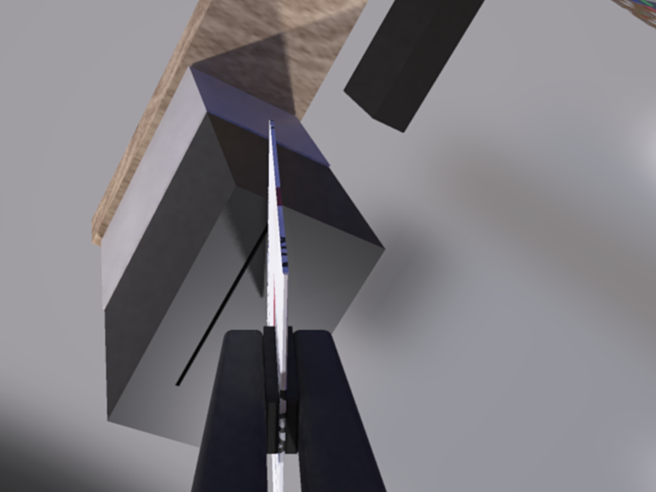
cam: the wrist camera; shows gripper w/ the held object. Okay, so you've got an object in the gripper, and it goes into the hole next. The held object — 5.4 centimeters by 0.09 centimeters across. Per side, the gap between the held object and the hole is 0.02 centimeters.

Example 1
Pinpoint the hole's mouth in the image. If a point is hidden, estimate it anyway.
(222, 307)

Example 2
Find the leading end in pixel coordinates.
(270, 225)

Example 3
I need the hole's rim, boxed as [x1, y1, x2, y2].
[176, 224, 271, 383]

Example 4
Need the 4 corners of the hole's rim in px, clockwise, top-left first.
(266, 224), (271, 226), (180, 383), (176, 382)

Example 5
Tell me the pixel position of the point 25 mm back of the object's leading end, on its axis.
(272, 266)

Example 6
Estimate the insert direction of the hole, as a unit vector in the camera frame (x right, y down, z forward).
[-0.19, -0.43, 0.88]

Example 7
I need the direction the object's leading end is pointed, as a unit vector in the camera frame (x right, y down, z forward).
[-0.01, -0.36, 0.93]

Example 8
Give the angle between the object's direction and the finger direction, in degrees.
0

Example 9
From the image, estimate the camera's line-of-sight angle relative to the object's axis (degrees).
22

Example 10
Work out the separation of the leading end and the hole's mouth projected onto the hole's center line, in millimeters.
2.4

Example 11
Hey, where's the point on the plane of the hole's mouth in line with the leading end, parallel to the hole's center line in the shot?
(268, 221)

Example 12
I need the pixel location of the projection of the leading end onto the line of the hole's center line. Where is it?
(223, 312)

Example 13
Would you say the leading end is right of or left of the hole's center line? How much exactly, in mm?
18.5 mm right

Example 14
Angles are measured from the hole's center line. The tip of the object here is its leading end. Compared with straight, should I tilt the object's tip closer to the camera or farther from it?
Closer to the camera.

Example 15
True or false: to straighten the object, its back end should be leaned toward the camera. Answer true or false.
false

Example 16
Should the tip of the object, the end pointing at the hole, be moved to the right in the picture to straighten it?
No

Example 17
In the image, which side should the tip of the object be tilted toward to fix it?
Left

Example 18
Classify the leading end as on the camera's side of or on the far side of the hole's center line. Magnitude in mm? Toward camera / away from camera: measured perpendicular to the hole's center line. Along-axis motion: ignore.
19.9 mm to the camera's side

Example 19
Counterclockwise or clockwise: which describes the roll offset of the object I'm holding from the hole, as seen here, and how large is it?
Counterclockwise, 28°.

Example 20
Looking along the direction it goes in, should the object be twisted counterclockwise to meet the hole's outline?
No.

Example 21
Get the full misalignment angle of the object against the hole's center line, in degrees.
11
